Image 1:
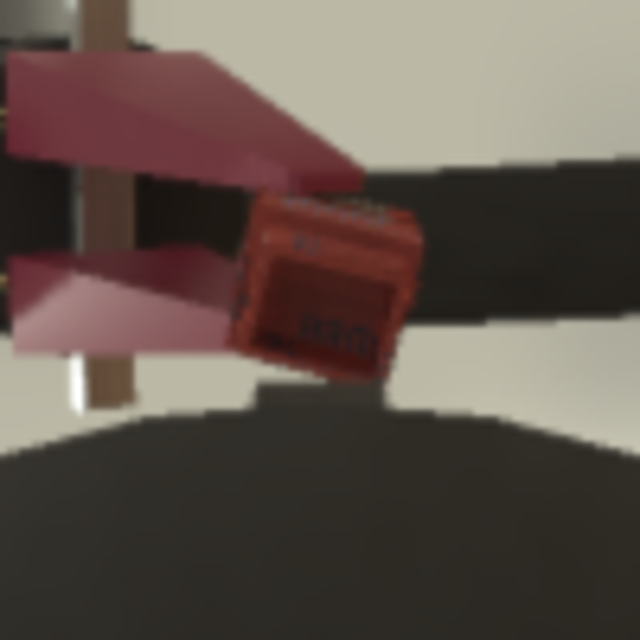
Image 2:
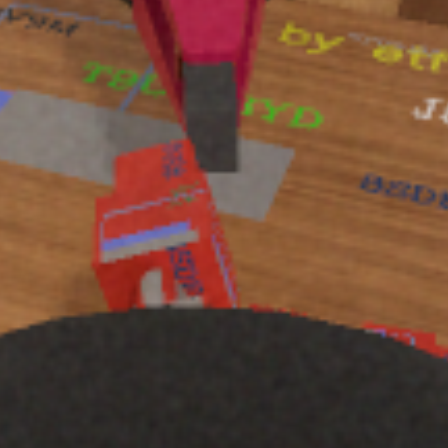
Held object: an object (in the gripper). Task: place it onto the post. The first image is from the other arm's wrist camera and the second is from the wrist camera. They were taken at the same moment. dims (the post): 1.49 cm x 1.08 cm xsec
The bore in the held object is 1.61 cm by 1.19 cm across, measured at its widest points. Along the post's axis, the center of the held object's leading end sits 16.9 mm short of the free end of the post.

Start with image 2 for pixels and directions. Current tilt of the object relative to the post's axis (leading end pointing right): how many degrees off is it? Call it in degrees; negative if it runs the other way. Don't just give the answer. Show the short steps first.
Leading end at [165, 187]
30 mm back along its center line: [168, 276]
If it were straight, that would be at [166, 276]
The difference has a component of 2.5 px right
At about 5.73 px/mm, that's 2.5 / 5.73 = 0.4 mm
Its rear end leans asin(0.4 / 30) = 1° that way, so its leading end points left
Answer: -1
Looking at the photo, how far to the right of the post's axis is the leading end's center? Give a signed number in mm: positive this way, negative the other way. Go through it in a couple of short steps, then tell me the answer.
Leading end at [165, 187], post at [212, 142]
Gap along the axis ≈ 16.9 mm
Pushed straight on, it lands at [164, 145]
Its miss has a component of 48.4 px left
Scale that way ≈ 4.8 px/mm
Offset = 48.4 / 4.8 = 10.1 mm
Answer: -10.1
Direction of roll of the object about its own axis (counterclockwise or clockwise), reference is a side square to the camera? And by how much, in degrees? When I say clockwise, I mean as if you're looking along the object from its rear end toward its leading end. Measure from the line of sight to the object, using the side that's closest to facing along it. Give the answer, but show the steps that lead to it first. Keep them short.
Across its leading end, its midline runs from [127, 196] to [203, 177]
Square to the camera, that would run from [125, 189] to [204, 185]
So it's rolled about 14° counterclockwise
Answer: 14 degrees counterclockwise
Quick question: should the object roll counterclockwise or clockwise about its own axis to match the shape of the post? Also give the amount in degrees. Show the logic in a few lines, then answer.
Across its leading end, its midline runs from [127, 196] to [203, 177]
Matched to the post, that would run from [125, 188] to [204, 186]
So it's rolled about 14° counterclockwise
Answer: 14 degrees clockwise
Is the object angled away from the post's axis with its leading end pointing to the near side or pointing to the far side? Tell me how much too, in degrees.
0 degrees
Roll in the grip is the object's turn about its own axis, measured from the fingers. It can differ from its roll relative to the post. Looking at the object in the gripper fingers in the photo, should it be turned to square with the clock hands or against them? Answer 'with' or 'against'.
with
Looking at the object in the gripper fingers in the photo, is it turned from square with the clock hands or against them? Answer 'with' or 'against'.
against
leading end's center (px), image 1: [323, 316]
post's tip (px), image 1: [319, 426]
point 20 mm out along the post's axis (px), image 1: [319, 389]
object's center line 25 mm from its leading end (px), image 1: [323, 288]
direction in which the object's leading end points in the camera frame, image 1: [0.00, 0.12, -0.99]
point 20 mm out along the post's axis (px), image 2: [217, 192]
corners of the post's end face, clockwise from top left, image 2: [186, 111], [239, 110], [238, 172], [187, 173]
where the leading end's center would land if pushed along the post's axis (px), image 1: [323, 341]
